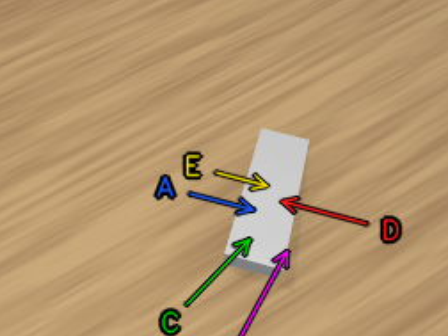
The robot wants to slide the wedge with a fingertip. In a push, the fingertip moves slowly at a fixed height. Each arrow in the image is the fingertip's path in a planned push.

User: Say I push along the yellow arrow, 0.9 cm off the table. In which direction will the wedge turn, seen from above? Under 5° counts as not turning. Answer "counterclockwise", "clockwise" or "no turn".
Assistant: clockwise
